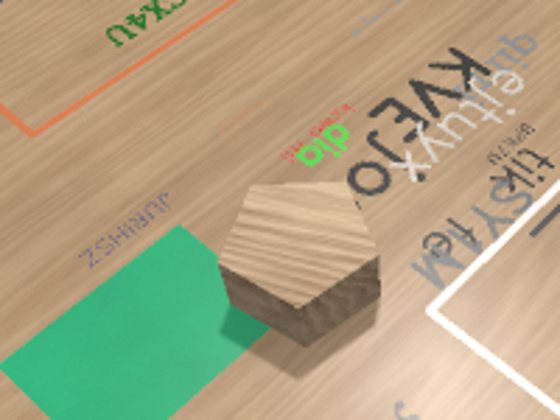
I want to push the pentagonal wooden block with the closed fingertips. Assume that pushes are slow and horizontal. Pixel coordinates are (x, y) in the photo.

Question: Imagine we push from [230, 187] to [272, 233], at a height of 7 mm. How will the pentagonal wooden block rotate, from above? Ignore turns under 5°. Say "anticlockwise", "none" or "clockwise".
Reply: none
